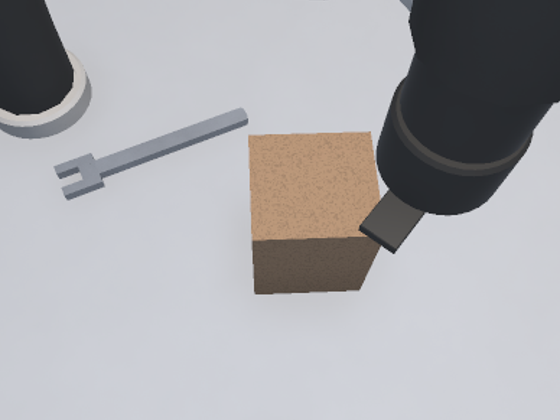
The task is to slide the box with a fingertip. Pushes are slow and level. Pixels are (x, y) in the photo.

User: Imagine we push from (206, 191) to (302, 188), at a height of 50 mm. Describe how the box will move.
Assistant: It slides, and turns clockwise by about 40° (seen from above).
